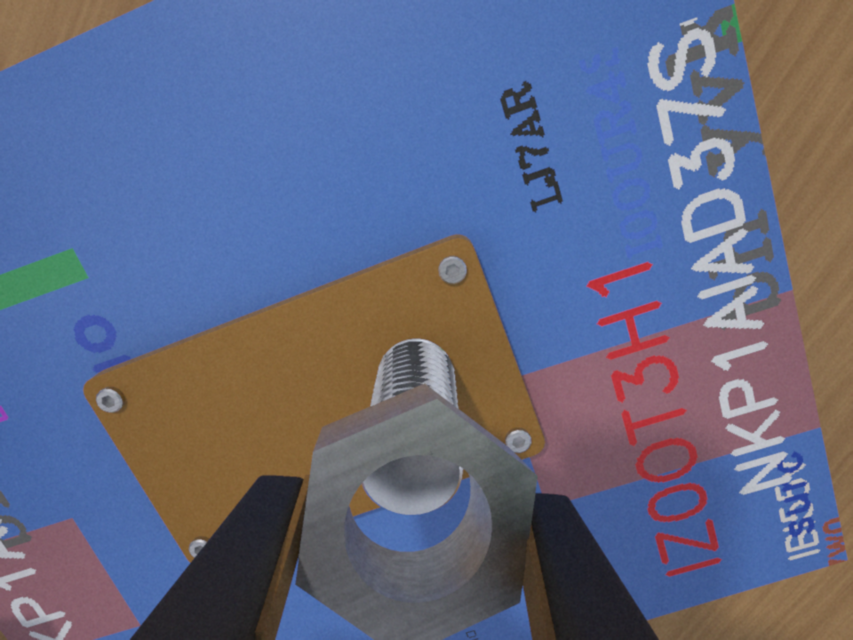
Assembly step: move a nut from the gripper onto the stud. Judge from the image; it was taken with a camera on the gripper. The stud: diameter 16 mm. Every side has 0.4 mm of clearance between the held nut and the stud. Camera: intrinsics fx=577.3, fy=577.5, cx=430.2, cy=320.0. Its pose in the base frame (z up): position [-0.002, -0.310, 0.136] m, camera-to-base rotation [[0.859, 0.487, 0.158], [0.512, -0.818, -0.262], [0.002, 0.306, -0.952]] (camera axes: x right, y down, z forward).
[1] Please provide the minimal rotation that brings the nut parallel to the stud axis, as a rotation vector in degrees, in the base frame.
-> [17, 3, 0]
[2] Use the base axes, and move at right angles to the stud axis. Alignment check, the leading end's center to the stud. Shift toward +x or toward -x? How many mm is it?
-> 0.6 mm +x
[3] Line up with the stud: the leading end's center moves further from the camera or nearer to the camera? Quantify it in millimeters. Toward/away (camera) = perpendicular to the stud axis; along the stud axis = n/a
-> 1.4 mm further
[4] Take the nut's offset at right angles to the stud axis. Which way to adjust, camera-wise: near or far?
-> Far.
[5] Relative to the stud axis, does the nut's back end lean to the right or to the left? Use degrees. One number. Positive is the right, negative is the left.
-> +5
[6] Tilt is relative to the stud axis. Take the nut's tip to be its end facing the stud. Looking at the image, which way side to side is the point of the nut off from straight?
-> Left
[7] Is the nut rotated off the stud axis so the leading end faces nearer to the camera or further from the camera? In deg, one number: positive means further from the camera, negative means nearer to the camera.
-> +17
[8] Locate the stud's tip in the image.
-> (410, 473)
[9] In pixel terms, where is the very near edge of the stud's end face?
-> (413, 429)
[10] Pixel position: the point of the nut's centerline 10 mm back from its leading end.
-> (416, 517)
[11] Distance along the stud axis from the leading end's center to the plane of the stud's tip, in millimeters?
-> 6.5 mm
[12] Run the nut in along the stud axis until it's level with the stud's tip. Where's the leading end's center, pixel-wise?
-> (411, 464)
